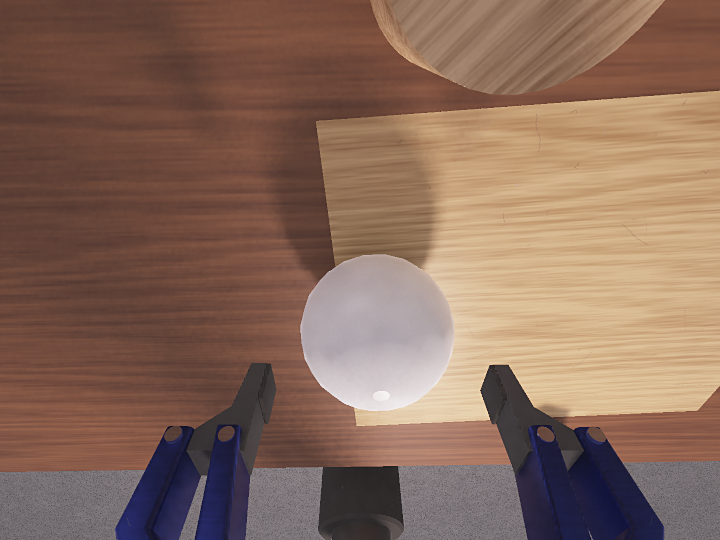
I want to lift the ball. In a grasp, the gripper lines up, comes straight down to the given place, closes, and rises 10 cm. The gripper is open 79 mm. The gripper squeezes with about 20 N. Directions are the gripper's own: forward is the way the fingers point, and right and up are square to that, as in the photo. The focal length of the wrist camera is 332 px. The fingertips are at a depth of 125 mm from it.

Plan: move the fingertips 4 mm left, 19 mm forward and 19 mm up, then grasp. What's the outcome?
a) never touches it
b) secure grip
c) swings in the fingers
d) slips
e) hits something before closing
d
